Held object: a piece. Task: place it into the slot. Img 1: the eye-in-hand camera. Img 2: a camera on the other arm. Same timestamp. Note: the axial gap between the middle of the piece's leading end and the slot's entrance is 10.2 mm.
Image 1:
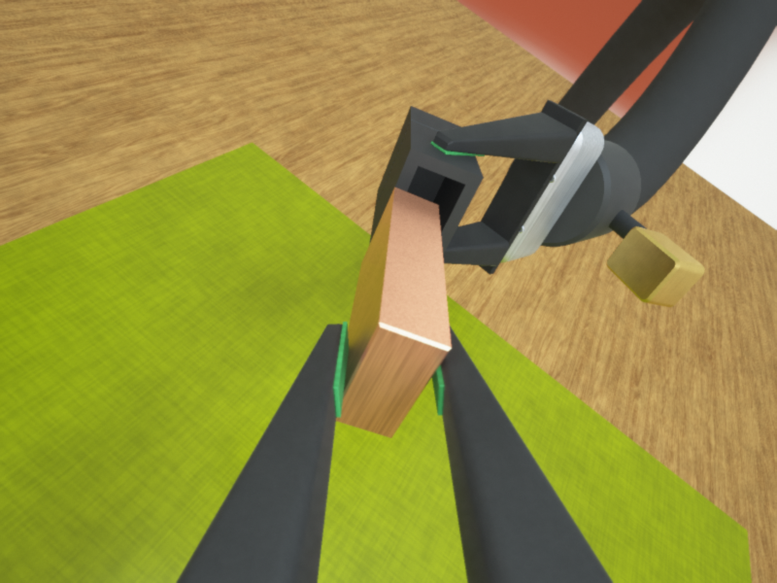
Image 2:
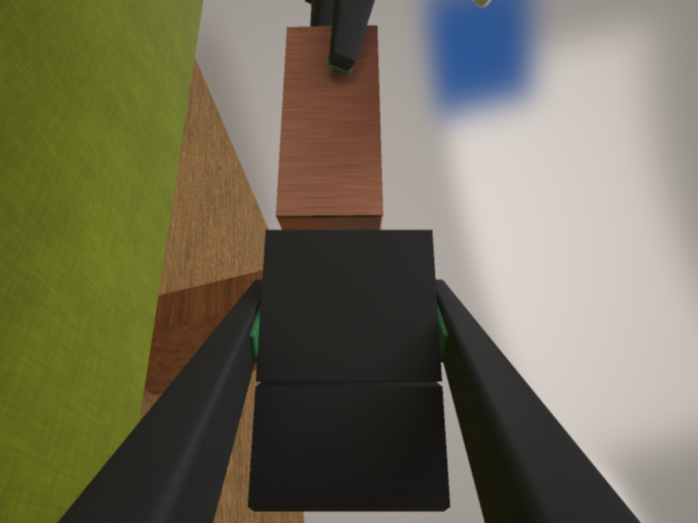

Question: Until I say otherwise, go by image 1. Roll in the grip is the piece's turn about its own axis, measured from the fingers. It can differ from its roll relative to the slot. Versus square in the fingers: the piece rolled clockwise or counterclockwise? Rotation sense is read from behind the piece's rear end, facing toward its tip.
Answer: clockwise

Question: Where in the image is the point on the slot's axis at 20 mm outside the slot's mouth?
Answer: (423, 239)

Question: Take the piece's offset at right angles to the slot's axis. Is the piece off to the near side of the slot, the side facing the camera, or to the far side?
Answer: far

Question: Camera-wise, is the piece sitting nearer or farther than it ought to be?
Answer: farther

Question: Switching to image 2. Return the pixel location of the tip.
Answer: (331, 227)

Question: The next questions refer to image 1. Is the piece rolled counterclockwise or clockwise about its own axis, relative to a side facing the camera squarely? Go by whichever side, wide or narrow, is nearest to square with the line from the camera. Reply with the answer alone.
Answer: clockwise

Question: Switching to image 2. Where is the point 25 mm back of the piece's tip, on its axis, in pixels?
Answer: (331, 166)

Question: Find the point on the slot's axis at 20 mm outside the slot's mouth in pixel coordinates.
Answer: (348, 192)

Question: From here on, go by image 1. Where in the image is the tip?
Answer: (398, 234)

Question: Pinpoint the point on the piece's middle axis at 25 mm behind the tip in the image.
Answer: (395, 266)

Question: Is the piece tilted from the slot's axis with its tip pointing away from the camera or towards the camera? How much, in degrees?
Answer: 0.3° away

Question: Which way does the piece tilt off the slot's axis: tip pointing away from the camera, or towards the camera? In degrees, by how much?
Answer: 0.3° away

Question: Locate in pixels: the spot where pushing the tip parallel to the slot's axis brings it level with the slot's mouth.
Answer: (398, 223)

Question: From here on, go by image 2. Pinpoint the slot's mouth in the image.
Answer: (348, 246)

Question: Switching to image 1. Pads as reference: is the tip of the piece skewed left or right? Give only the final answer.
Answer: right

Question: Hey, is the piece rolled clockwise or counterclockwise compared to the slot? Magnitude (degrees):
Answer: 1.2° clockwise

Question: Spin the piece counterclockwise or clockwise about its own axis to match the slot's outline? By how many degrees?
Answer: 1.2° counterclockwise

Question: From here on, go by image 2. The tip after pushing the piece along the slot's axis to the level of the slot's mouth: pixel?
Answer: (330, 254)

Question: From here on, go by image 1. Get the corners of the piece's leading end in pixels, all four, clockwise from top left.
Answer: (395, 188), (436, 205), (400, 275), (363, 261)

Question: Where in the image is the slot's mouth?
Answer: (422, 217)

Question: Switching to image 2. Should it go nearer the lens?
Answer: Yes

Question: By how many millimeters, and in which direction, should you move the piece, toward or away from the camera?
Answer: 8.3 mm toward the camera
